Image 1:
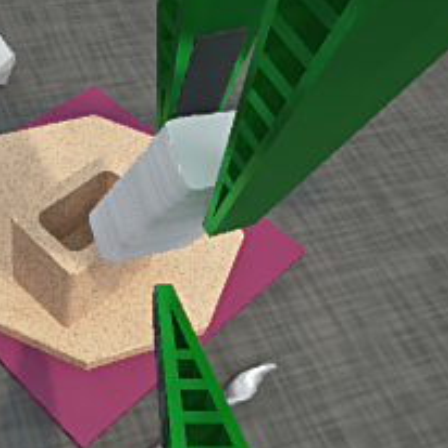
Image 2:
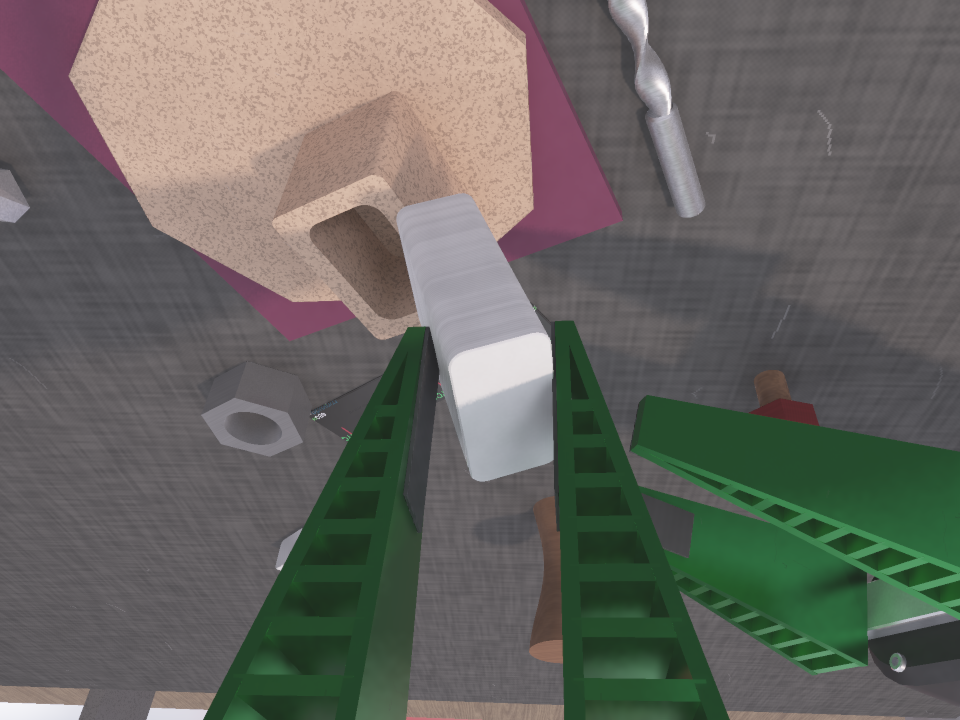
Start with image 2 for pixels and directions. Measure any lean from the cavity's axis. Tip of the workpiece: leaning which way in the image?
Left
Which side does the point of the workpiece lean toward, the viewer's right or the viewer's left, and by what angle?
The viewer's left, 15.0°
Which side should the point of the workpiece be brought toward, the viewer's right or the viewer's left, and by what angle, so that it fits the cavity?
The viewer's right, 15.0°
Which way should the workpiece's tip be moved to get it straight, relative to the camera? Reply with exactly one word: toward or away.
toward
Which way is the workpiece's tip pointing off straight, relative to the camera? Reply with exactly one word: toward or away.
away
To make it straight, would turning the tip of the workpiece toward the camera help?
Yes
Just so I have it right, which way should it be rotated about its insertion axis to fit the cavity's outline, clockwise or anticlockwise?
Anticlockwise
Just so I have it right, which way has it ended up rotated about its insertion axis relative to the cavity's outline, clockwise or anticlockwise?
Clockwise
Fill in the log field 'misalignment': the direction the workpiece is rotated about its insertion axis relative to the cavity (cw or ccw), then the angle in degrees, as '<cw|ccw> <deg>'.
cw 21.7
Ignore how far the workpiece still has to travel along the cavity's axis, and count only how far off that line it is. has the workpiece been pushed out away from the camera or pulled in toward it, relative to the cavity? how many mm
pulled in toward the camera, 14.4 mm
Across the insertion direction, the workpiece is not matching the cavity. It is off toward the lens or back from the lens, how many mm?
Toward the lens, 14.4 mm.
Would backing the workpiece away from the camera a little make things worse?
No
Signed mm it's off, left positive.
-16.6 mm
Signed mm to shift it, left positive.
16.6 mm
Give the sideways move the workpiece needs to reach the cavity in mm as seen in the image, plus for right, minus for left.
-16.6 mm
